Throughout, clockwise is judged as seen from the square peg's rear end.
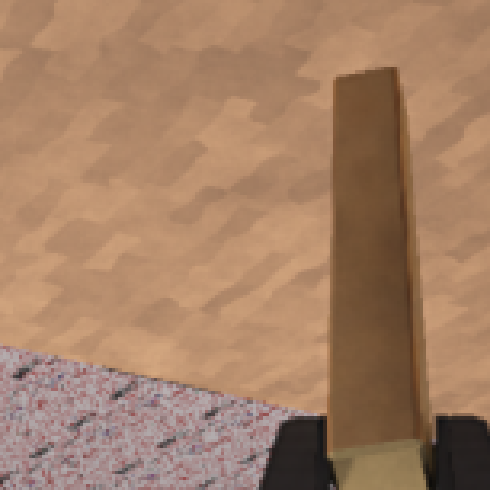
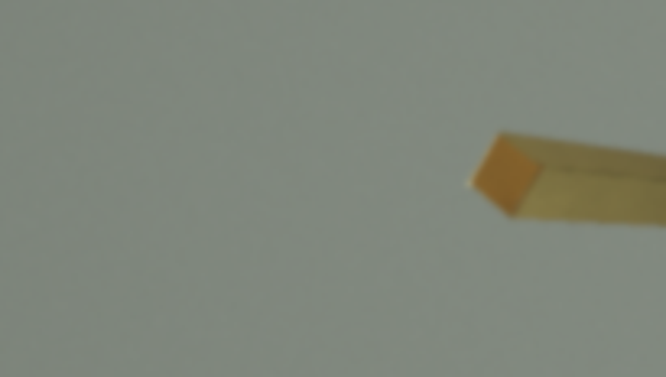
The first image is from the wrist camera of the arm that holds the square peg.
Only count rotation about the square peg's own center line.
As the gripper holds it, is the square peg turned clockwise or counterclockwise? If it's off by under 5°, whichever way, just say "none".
counterclockwise
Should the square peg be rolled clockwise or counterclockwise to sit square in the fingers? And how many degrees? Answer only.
clockwise, 10°
